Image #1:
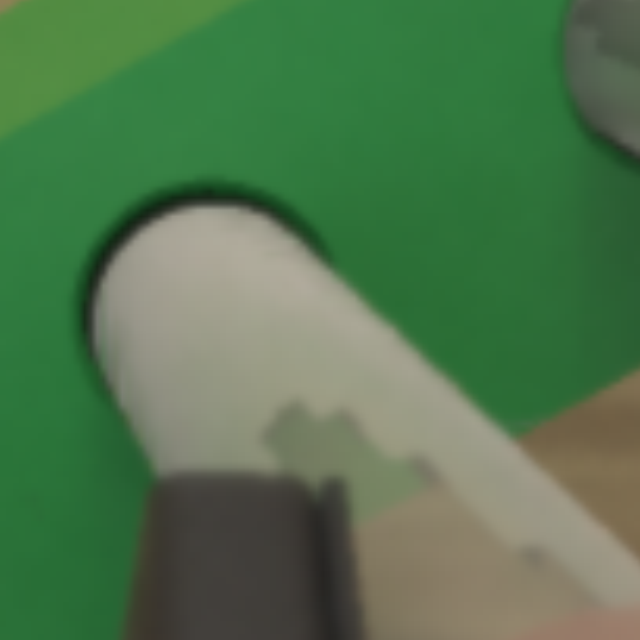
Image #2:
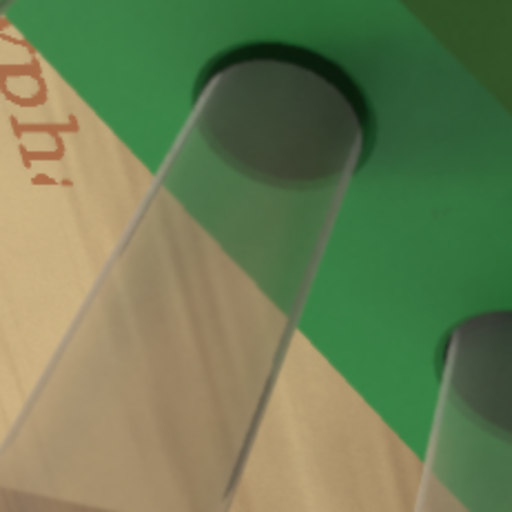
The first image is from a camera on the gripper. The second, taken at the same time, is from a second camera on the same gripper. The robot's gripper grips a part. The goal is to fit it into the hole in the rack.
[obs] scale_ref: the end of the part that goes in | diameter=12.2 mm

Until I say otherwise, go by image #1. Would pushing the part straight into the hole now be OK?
Yes. It's lined up and straight, so guide it straight in.
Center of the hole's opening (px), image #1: (207, 315)
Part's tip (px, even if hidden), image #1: (209, 321)
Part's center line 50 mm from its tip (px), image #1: (389, 554)
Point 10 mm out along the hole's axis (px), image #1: (234, 350)
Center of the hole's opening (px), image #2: (280, 116)
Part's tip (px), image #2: (279, 122)
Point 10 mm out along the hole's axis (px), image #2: (248, 184)
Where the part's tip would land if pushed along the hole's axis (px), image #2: (282, 116)
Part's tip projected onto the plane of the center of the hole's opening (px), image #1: (207, 318)
